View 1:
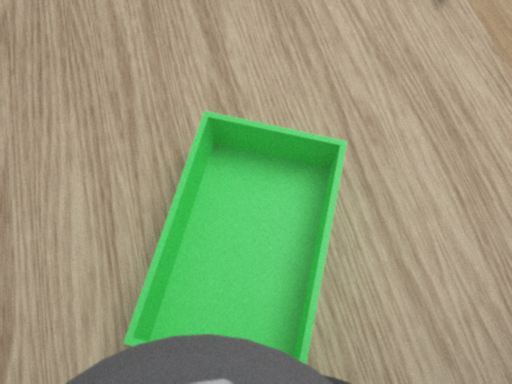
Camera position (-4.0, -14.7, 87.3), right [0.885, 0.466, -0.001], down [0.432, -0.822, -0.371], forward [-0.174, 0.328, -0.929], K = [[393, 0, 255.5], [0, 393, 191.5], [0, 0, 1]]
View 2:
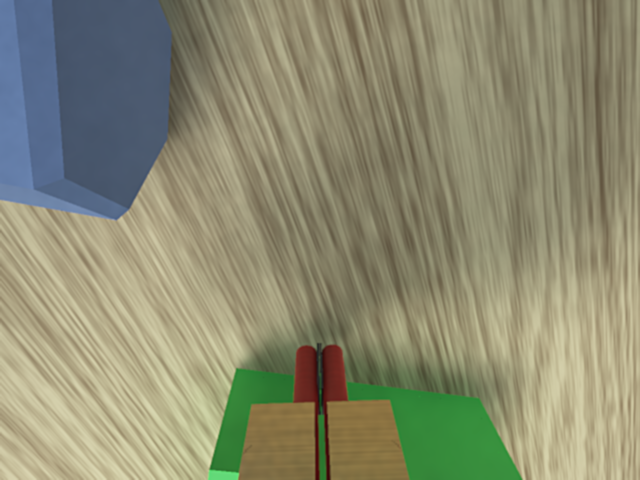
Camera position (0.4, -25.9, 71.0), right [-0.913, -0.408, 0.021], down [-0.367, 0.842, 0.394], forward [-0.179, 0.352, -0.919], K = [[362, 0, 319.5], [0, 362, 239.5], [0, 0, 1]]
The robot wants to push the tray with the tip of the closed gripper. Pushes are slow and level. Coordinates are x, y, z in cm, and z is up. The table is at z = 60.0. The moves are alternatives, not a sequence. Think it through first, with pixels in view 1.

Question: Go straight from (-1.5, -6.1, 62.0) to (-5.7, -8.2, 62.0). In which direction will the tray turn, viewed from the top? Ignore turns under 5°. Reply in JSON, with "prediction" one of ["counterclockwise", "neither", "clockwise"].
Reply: Center of mass: (247, 243)
Path: (351, 244) to (279, 242)
The line of the push goes through the center of mass.
That leaves almost no lever to turn it.
Answer: {"prediction": "neither"}

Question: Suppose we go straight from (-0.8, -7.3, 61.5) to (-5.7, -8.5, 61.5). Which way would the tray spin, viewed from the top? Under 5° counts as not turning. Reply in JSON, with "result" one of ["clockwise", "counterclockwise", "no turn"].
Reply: Center of mass: (247, 243)
Path: (351, 267) to (276, 248)
Looking along the push, its line passes 0.1 cm right of the center of mass.
That leaves almost no lever to turn it.
Answer: {"result": "no turn"}
